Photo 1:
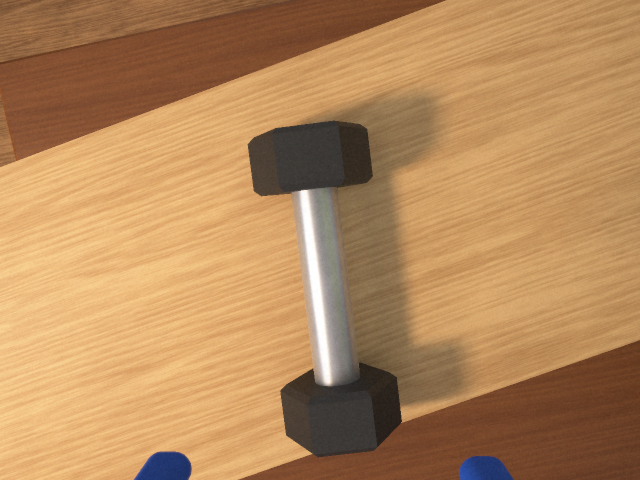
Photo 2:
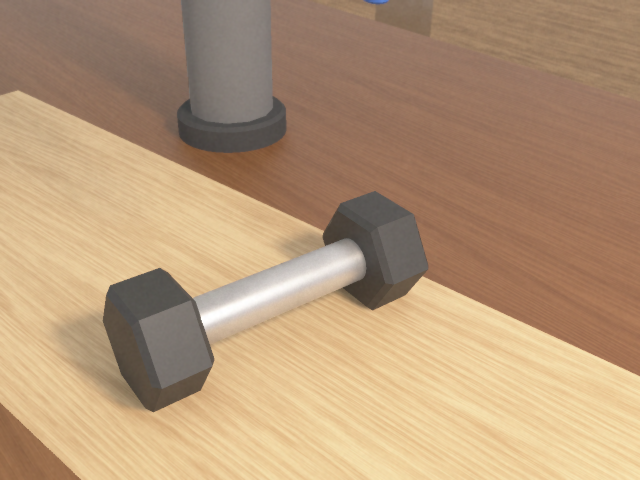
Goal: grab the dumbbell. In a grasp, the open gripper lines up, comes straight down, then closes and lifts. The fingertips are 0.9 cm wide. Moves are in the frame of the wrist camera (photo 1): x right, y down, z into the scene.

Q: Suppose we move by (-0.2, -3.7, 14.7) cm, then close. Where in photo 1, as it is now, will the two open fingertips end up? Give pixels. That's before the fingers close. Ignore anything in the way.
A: (253, 282) and (385, 284)

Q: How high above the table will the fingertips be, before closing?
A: 2.8 cm

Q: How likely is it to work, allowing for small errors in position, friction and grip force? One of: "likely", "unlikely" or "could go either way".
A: could go either way
